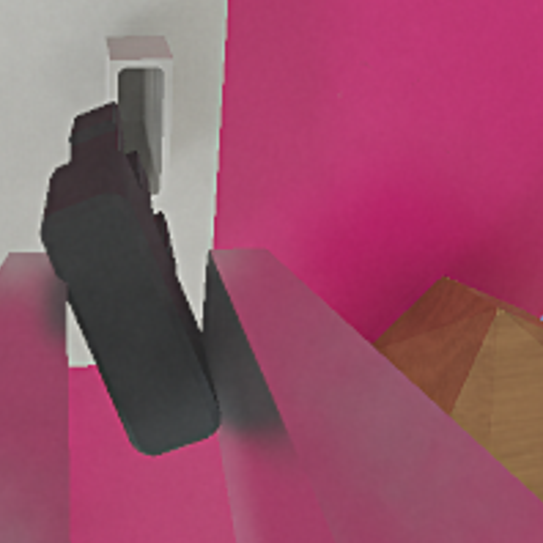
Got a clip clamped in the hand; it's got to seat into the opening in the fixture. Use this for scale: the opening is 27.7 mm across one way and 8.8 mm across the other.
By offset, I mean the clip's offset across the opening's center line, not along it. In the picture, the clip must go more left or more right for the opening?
More right
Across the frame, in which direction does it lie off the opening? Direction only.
left
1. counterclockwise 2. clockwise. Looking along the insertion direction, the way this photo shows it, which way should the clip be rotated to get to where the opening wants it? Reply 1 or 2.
2
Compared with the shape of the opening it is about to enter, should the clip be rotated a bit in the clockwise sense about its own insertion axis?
Yes
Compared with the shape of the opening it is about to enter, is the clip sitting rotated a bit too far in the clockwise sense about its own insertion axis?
No
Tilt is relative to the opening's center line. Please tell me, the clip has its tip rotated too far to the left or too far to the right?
Too far to the right.
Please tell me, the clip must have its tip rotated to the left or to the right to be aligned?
To the left.
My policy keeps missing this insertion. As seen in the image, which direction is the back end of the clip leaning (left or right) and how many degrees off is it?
Left, 2 degrees
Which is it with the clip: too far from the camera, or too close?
Too close to the camera, 1.0 mm.
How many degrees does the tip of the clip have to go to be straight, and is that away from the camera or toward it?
11°, toward the camera
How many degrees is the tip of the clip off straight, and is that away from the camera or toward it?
11°, away from the camera
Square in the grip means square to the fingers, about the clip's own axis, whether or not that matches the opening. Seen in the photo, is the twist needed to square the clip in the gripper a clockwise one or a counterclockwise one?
It's a clockwise twist.
